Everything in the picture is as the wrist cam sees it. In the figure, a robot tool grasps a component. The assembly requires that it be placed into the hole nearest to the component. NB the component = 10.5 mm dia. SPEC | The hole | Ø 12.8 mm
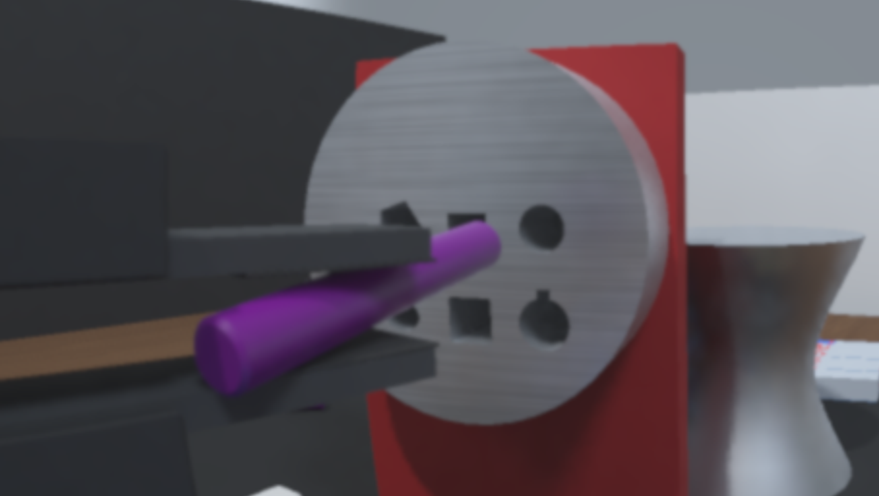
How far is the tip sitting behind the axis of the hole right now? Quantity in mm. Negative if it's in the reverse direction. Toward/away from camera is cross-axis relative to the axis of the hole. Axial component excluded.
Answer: 3
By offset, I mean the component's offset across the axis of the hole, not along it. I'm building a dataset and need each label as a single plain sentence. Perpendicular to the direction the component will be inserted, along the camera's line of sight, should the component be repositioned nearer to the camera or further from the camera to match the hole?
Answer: It should be repositioned nearer to the camera.
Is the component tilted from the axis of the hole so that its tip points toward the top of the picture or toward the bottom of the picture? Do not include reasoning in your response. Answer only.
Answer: Up
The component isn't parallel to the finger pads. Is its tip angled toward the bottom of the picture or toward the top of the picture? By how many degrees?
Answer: Up, 6°
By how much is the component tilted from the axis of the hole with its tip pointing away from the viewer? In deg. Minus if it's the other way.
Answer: -3
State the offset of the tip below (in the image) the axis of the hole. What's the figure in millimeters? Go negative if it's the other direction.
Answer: 1
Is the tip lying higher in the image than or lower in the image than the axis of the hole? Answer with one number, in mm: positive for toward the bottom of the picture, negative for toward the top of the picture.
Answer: 1
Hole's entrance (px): (541, 228)
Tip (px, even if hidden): (481, 244)
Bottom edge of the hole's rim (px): (546, 252)
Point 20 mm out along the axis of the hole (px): (513, 235)
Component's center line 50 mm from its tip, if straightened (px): (354, 274)
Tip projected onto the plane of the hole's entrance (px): (529, 233)
